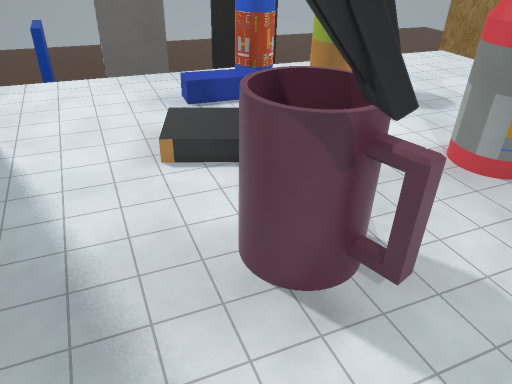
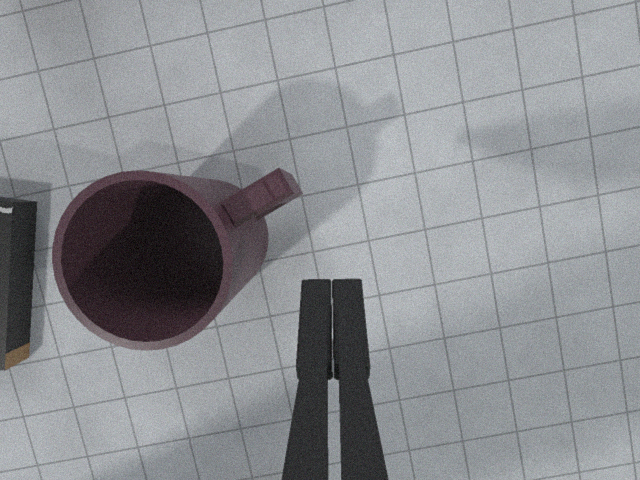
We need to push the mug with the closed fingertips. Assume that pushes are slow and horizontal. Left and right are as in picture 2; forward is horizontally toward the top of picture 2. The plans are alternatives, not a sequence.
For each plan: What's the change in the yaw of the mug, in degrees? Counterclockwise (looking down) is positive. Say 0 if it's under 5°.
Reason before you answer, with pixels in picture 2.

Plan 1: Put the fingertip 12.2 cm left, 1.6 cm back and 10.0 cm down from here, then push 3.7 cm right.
Center of mass: (199, 239)
Path: (121, 274) to (185, 274)
Looking along the push, its line passes 2.4 cm right of the center of mass.
Pushing on the right turns it counterclockwise.
Answer: 20

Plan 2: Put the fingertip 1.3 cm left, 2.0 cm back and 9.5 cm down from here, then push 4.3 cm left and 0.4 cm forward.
Center of mass: (199, 239)
Path: (308, 283) to (233, 276)
Looking along the push, its line passes 2.3 cm left of the center of mass.
Pushing on the left turns it clockwise.
Answer: -22

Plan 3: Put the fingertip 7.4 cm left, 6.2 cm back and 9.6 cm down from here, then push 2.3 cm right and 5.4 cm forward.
Center of mass: (199, 239)
Path: (203, 353) to (240, 261)
Looking along the push, its line passes 1.9 cm right of the center of mass.
Pushing on the right turns it counterclockwise.
Answer: 12
